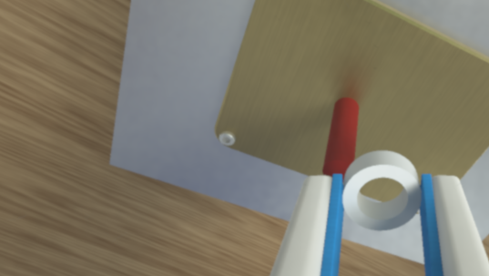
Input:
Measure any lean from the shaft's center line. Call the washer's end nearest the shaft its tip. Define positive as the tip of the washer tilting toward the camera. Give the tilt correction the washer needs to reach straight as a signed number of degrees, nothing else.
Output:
11
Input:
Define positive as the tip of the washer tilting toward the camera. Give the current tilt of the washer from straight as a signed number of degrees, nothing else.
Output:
-11
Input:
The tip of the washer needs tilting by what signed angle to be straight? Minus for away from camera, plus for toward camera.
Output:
+11°
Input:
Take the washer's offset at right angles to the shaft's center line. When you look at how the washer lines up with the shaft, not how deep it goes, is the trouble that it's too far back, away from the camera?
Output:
No
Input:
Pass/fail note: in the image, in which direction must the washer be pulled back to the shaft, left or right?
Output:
Left
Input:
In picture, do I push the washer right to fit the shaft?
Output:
No
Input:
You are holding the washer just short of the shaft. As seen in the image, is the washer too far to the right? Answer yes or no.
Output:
Yes
